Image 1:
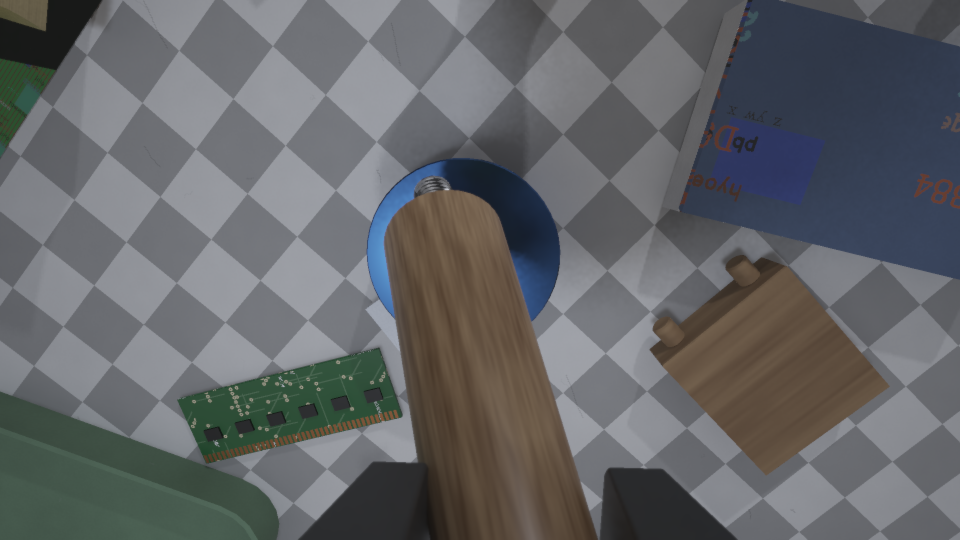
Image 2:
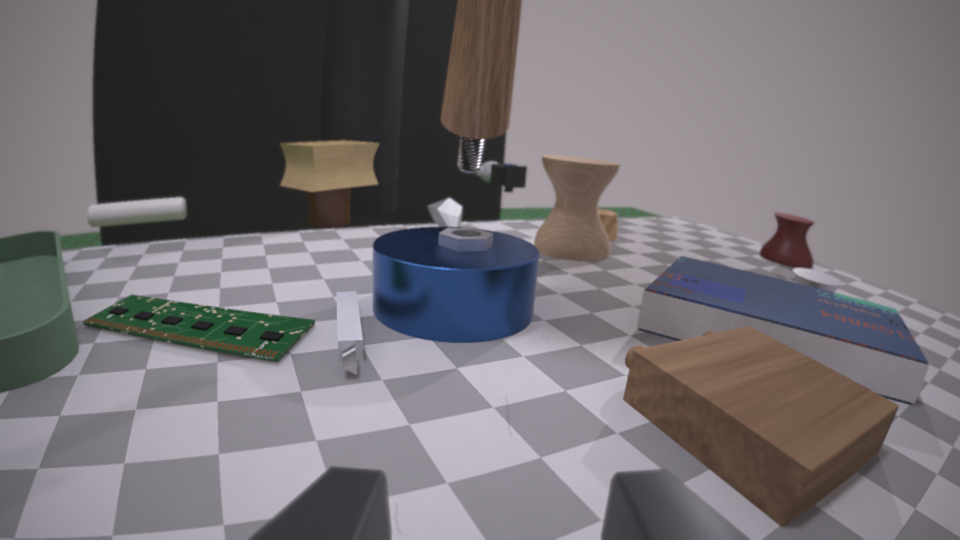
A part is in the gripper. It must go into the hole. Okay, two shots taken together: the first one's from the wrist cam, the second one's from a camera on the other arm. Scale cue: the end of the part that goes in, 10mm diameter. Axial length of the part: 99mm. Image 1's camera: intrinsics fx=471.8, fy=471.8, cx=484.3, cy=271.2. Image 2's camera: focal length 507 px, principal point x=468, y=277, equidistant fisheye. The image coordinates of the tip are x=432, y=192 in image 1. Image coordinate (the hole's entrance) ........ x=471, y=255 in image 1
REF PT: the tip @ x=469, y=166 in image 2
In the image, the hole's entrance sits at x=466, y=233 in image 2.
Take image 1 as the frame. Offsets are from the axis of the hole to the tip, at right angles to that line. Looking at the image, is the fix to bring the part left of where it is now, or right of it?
The fix is to bring it right.

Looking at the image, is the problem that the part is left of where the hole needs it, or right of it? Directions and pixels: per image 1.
It's left of it.

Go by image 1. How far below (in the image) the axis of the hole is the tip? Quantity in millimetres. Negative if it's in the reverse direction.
-20.9

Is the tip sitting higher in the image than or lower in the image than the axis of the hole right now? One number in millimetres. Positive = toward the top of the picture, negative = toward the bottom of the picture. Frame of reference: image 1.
+20.9

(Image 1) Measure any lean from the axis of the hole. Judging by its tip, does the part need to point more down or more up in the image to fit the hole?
down

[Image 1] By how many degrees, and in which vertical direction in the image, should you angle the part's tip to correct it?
26° down

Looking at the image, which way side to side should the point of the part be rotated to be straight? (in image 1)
Right

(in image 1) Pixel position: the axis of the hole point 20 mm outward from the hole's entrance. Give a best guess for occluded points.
x=467, y=269

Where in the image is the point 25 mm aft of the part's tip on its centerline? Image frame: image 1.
x=446, y=251

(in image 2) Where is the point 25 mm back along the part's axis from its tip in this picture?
x=476, y=113

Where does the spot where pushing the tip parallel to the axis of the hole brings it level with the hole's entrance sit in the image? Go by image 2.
x=466, y=220

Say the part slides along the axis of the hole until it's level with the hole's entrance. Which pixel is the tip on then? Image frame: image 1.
x=443, y=187
